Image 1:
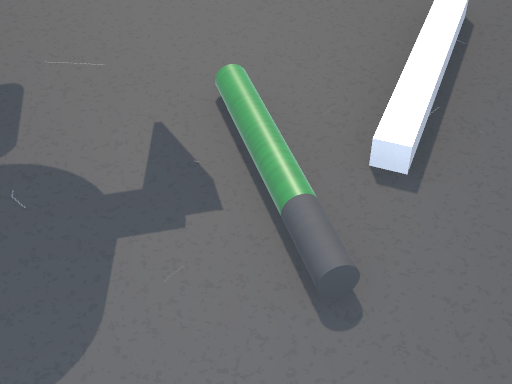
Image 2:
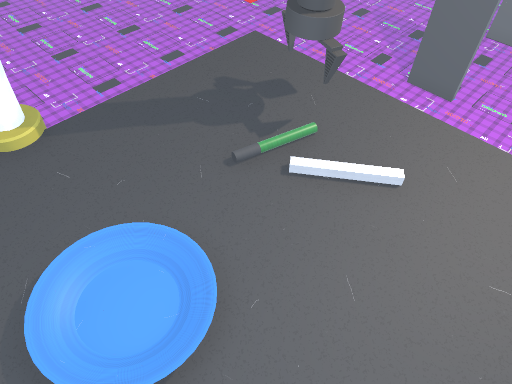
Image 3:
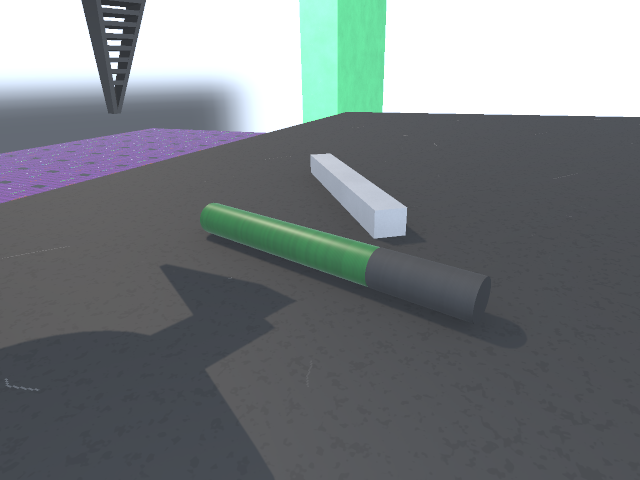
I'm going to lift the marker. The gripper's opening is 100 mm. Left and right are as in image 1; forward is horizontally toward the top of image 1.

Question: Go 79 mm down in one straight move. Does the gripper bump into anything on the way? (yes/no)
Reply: yes
